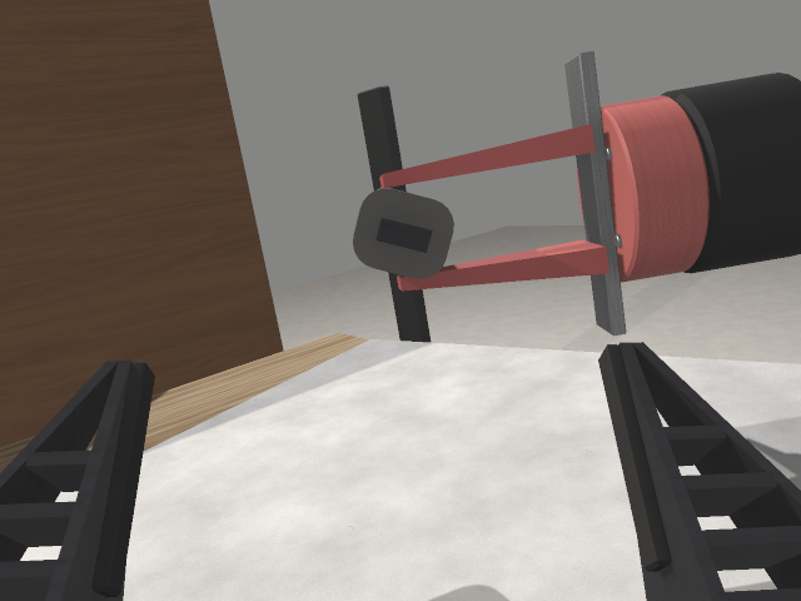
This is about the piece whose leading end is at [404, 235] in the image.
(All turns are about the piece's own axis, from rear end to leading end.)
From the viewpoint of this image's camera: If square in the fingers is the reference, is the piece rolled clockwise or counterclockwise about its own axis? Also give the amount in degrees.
24 degrees clockwise
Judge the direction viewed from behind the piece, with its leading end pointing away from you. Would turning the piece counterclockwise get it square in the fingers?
No
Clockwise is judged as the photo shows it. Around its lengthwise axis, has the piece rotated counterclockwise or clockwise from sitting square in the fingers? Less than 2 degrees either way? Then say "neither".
Clockwise
